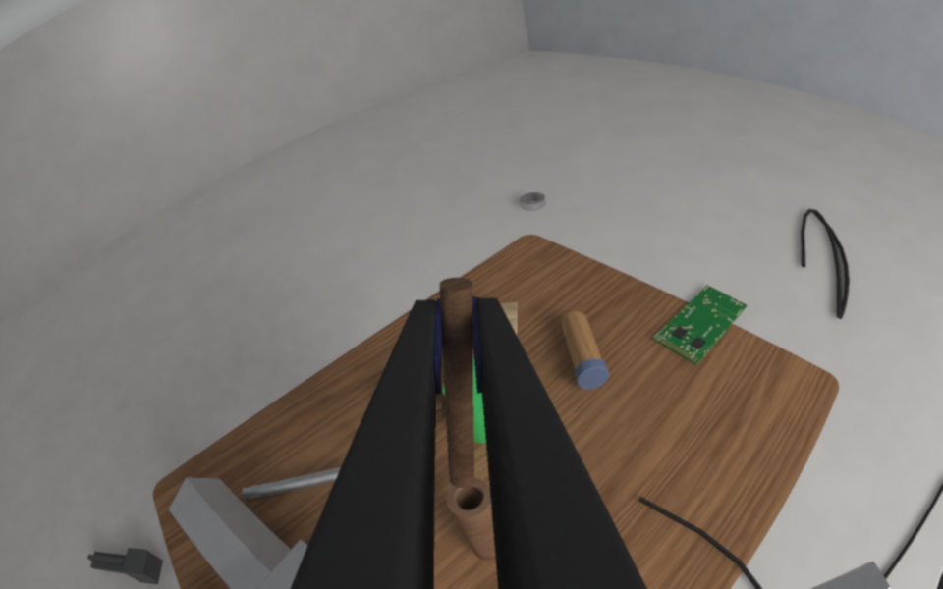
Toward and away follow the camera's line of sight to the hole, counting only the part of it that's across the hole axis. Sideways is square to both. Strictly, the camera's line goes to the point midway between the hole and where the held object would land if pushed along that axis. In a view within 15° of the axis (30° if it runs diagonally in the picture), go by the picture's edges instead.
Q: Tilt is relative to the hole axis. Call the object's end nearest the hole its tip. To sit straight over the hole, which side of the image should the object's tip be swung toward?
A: Right
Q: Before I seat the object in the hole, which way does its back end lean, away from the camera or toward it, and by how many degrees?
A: Away from the camera, by 10 degrees.
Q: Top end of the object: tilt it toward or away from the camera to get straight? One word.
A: toward
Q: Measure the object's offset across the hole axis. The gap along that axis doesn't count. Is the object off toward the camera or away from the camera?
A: away from the camera
